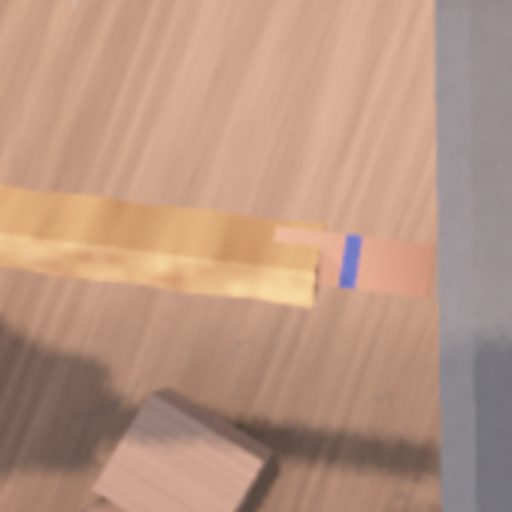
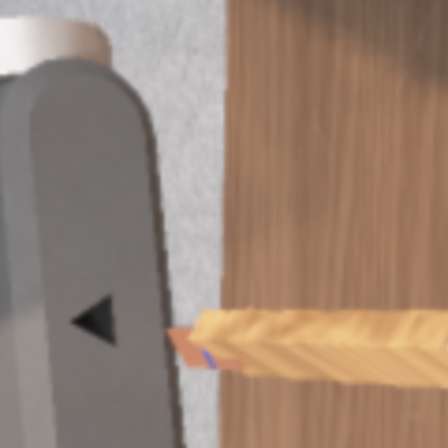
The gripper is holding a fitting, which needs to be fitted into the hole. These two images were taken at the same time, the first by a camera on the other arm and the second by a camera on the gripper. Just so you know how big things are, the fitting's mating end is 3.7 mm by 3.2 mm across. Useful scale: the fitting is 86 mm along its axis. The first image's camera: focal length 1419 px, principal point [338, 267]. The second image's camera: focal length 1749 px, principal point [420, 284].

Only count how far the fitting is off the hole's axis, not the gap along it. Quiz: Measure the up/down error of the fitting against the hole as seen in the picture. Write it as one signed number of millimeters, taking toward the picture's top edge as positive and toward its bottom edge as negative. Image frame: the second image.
-3.5 mm
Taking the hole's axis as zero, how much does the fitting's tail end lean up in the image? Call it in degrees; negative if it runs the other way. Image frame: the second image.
-7.6
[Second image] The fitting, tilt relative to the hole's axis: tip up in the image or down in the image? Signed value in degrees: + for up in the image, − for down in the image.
7.6
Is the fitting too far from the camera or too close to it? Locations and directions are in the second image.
Too far from the camera, by 6.3 mm.
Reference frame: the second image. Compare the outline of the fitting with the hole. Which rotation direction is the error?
Clockwise
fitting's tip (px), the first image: [431, 278]
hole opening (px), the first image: [438, 317]
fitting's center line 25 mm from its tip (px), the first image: [39, 230]
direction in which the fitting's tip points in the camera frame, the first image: [0.99, 0.12, -0.06]
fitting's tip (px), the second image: [185, 340]
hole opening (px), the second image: [99, 320]
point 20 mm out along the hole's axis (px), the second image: [212, 282]
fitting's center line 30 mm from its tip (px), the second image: [384, 348]
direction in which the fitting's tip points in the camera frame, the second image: [-0.54, 0.01, 0.84]
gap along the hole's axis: 0.0004 m
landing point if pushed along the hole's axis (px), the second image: [183, 341]
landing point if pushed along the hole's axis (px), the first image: [438, 278]
